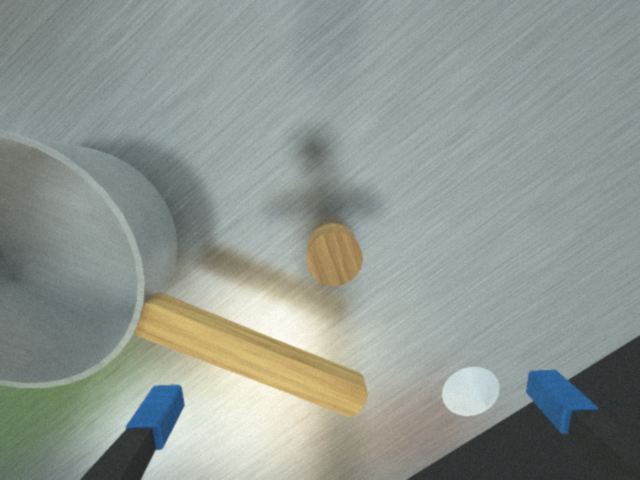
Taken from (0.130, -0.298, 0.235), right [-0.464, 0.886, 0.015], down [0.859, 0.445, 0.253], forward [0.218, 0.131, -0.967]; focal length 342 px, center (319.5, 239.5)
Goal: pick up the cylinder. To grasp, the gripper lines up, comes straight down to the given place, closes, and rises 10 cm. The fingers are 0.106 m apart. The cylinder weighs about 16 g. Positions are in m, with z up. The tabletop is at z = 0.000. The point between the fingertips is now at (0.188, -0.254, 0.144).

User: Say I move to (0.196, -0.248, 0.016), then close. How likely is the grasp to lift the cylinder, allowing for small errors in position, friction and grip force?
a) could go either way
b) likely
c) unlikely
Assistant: a

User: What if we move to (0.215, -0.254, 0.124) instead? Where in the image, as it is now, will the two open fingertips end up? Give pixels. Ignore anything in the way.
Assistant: (176, 413) and (452, 402)

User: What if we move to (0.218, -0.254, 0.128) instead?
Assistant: (169, 427) and (451, 416)

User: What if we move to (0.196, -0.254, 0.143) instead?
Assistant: (175, 413) and (507, 400)

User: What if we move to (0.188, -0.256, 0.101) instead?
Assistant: (215, 324) and (462, 314)
